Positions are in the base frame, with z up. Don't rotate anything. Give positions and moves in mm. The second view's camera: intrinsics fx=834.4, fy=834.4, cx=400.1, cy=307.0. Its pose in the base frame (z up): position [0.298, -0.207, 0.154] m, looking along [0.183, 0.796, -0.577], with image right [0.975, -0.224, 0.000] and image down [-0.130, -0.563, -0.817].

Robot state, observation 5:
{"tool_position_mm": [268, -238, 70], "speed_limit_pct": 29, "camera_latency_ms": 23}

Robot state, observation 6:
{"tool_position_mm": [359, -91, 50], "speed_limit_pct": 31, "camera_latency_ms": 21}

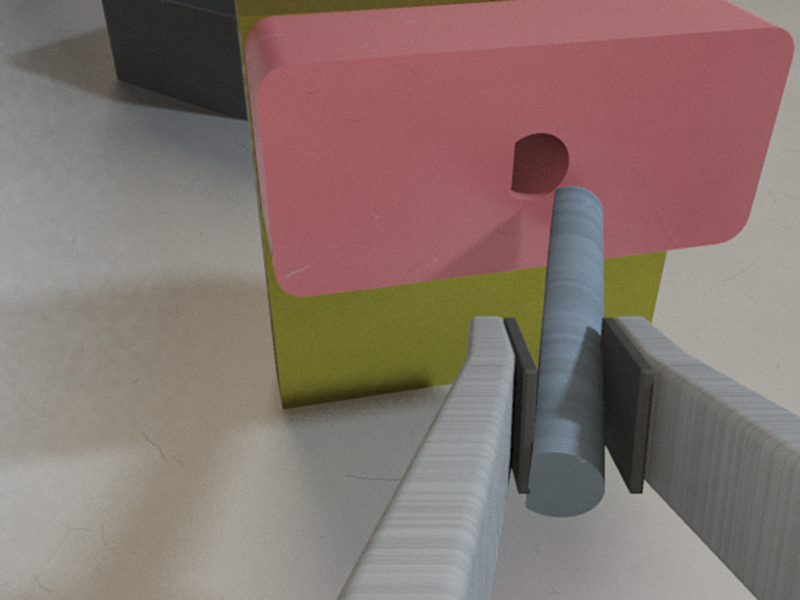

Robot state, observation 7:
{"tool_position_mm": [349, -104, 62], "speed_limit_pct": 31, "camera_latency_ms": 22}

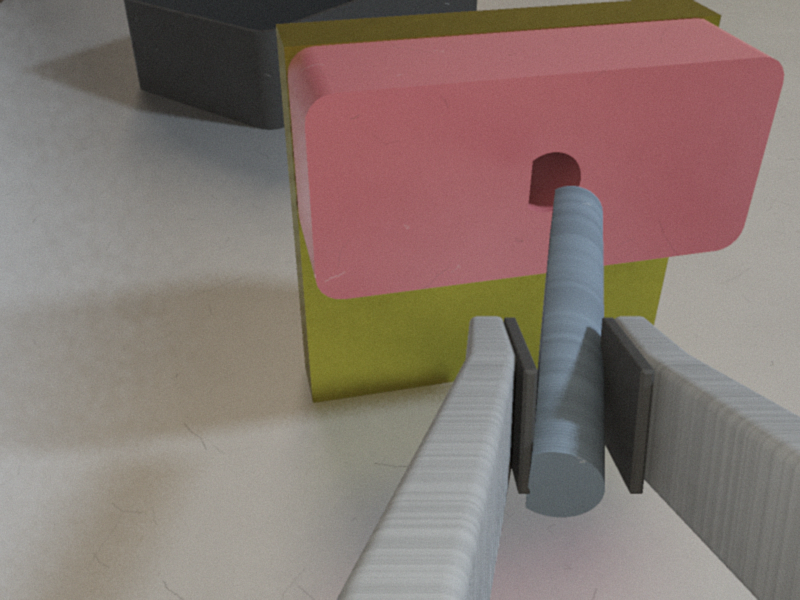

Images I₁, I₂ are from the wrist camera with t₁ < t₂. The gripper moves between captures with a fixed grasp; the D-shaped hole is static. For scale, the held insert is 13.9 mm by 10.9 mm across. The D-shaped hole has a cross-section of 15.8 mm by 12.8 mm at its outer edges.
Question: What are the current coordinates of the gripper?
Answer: [349, -104, 62]
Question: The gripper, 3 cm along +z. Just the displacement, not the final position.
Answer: [0, 0, 30]
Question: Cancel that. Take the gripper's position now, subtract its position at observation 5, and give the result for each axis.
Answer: [81, 134, -8]
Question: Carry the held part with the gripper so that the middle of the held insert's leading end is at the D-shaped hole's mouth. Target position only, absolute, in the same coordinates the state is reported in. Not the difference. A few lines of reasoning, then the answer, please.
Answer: Now at [349, -104, 62]
Move by [2, 18, -1]
x: 349 + 2 = 351
y: -104 + 18 = -86
z: 62 - 1 = 61
Answer: [351, -86, 61]
